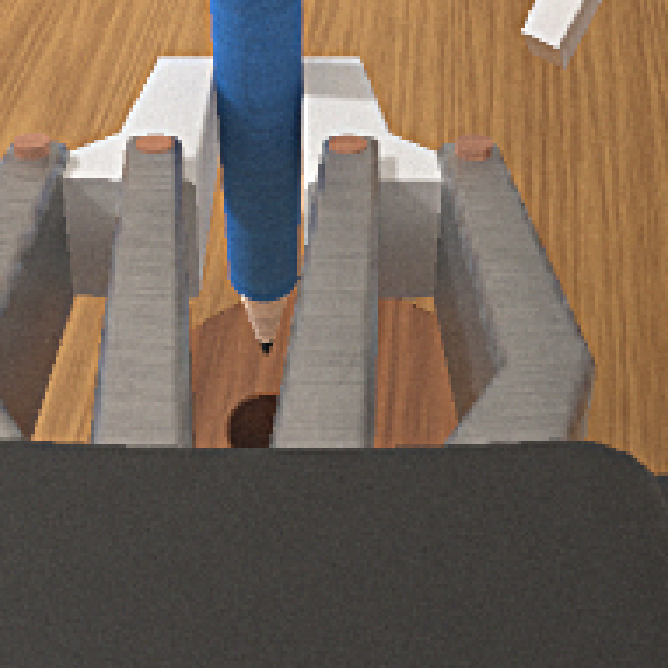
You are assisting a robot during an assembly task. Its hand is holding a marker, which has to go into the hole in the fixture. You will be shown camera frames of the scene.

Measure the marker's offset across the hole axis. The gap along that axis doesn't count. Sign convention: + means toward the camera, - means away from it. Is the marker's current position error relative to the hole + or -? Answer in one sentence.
The error is +.
